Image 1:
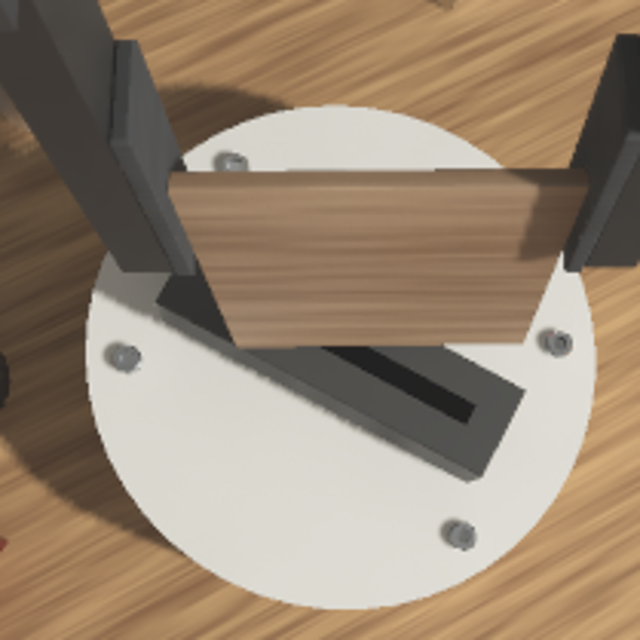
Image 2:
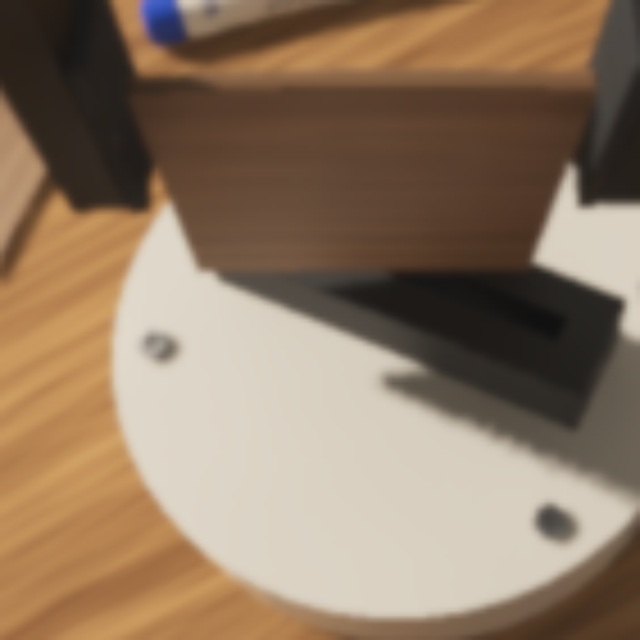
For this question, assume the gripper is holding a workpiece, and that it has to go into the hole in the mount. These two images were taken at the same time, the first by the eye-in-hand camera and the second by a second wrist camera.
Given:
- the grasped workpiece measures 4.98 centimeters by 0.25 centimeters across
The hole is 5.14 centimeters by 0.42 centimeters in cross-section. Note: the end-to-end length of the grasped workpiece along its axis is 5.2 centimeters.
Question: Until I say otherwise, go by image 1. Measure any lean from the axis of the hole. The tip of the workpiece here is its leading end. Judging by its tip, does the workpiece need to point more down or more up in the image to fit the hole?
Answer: up
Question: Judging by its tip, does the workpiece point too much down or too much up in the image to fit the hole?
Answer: down
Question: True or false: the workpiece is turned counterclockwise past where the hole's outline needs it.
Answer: True
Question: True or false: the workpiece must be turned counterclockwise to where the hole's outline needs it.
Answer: False
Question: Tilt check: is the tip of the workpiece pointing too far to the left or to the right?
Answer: right
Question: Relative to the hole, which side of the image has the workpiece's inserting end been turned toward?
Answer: Right
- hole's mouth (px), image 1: [344, 347]
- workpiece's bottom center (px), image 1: [380, 339]
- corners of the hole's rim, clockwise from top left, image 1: [220, 266], [476, 405], [466, 425], [208, 287]
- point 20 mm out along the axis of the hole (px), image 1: [354, 318]
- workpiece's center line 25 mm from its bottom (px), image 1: [379, 278]
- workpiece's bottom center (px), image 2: [364, 262]
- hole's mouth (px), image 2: [405, 266]
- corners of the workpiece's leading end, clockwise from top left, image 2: [199, 258], [529, 254], [530, 270], [198, 273]
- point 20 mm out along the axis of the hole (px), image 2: [392, 194]
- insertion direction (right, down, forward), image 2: [0.12, 0.34, 0.93]
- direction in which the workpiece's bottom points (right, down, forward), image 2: [0.00, 0.21, 0.98]
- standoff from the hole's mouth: 3 mm
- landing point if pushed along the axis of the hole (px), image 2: [366, 273]
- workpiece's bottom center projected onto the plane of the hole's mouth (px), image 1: [377, 343]
